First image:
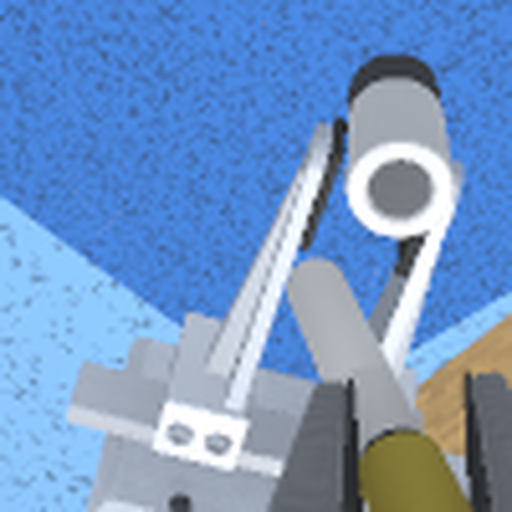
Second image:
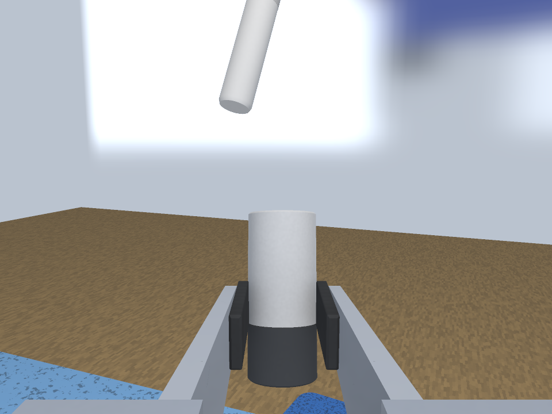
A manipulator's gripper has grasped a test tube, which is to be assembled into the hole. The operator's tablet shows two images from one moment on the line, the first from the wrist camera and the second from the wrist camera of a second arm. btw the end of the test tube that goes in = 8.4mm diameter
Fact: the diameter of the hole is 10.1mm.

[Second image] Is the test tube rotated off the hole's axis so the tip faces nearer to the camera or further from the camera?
nearer
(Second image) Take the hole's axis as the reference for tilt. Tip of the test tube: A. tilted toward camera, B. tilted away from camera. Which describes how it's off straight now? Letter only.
A
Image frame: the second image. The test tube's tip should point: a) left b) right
b
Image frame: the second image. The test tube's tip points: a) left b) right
a
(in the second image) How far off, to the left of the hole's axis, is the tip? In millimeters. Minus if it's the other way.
12
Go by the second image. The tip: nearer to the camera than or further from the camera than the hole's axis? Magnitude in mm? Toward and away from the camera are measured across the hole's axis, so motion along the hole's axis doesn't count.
nearer, 5 mm
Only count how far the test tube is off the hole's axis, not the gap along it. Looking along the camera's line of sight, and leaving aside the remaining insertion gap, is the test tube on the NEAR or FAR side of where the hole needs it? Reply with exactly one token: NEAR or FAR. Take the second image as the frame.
NEAR
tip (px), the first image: [313, 282]
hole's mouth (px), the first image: [400, 190]
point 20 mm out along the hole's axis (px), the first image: [404, 252]
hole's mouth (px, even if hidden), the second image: [282, 213]
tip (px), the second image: [234, 107]
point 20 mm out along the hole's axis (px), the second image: [282, 135]
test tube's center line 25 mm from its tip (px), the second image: [258, 17]
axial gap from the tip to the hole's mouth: 26 mm
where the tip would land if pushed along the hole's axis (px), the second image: [233, 211]
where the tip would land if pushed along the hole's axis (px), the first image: [318, 199]
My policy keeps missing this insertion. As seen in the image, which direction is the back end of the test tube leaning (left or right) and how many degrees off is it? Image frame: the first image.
Right, 14.4 degrees
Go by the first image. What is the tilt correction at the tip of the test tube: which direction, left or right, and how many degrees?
Right, 14.4°
